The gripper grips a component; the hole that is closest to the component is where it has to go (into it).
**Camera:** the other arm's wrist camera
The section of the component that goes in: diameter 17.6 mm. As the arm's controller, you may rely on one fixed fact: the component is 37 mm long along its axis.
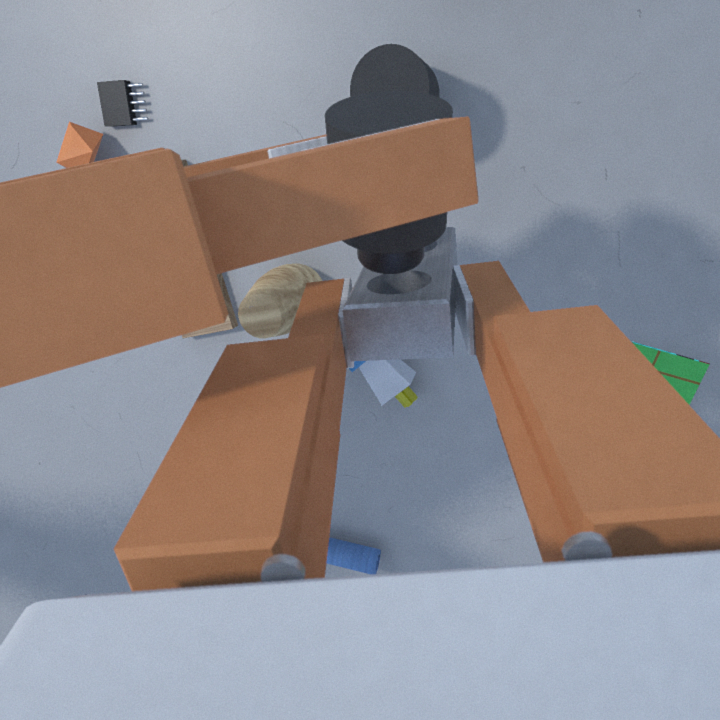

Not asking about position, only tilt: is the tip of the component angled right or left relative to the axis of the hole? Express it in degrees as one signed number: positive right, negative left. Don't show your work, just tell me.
-5
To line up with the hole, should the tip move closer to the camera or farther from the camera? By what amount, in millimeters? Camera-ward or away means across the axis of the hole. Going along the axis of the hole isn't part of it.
farther, 3.2 mm
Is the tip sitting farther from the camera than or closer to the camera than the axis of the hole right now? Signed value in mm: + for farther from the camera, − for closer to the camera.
-3.2
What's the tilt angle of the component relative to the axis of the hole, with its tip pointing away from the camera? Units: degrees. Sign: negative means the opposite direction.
14
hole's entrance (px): (399, 281)
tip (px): (390, 256)
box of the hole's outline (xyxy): [366, 270, 431, 294]
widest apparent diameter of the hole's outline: 66 px
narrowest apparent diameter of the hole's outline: 23 px
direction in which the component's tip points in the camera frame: [0.05, 0.74, 0.67]
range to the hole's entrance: 15.9 cm
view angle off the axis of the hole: 70 deg
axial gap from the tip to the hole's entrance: 8.5 mm
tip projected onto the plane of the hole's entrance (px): (394, 286)
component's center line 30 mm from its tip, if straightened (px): (377, 135)
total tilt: 15 deg
